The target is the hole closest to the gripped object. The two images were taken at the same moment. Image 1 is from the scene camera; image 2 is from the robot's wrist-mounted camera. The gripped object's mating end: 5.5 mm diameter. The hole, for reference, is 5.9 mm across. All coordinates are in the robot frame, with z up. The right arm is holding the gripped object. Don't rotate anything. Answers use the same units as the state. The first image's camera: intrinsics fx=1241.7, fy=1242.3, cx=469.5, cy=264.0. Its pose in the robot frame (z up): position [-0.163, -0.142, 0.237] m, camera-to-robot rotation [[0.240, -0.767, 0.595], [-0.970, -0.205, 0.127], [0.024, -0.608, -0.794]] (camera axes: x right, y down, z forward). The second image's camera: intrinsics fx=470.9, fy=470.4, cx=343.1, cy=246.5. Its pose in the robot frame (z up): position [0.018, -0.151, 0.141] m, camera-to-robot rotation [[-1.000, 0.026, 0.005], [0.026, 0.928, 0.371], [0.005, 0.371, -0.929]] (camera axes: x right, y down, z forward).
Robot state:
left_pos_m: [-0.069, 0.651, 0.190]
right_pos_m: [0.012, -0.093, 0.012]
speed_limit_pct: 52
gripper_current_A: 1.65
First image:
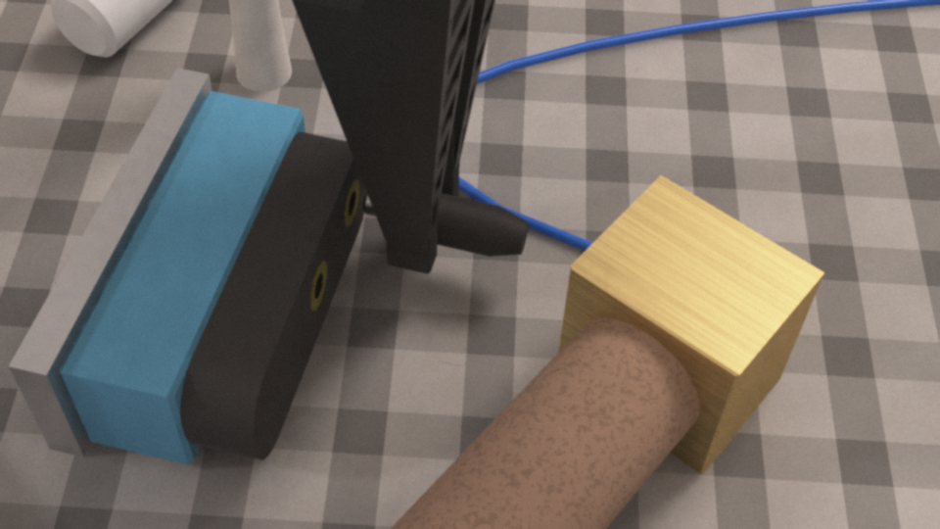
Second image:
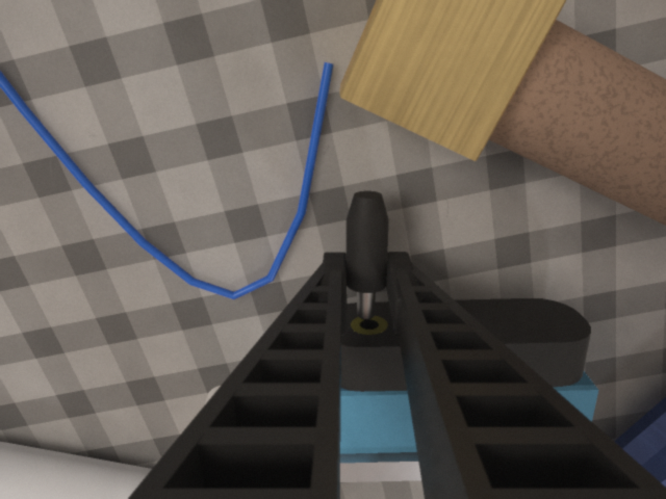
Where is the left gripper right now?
[-0.069, 0.651, 0.190]
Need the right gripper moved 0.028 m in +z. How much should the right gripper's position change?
[0.000, 0.000, 0.028]
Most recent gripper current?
1.65 A
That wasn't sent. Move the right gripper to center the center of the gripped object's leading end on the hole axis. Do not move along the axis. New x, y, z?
[0.011, -0.093, 0.012]
